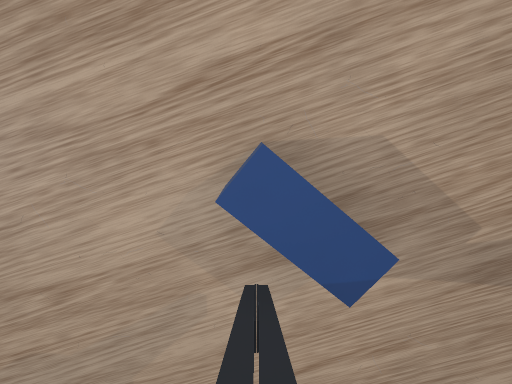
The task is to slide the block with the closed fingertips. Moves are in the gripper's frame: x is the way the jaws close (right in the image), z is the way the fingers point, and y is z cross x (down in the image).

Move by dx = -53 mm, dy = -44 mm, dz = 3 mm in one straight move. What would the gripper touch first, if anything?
Nothing

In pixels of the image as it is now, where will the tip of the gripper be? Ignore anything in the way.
(159, 223)

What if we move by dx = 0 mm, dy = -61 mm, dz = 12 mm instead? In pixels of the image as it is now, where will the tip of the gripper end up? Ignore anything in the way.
(256, 187)

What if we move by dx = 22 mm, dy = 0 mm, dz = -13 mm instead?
(298, 312)

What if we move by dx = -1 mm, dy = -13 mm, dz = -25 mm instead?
(253, 307)

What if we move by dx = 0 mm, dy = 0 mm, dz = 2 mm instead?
(256, 295)

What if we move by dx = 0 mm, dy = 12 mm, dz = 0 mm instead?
(256, 315)

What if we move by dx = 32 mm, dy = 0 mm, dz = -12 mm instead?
(317, 312)
